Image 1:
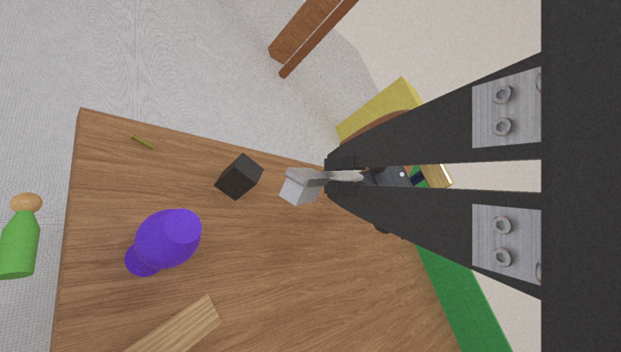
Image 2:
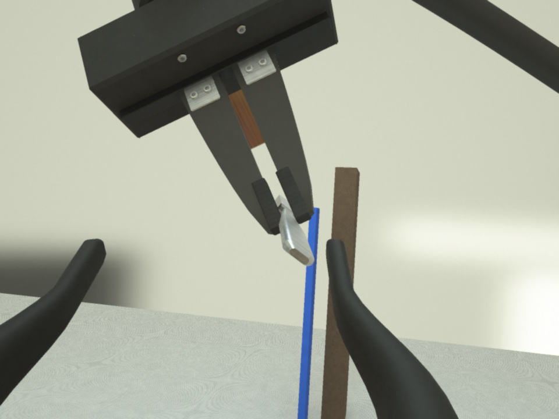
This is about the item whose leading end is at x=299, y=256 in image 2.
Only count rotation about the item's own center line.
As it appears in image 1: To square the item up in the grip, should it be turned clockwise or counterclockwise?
counterclockwise
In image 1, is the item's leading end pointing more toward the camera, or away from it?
away
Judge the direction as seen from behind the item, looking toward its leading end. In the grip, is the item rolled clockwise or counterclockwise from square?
clockwise
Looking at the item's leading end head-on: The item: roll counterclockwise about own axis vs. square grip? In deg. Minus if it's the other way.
27.0
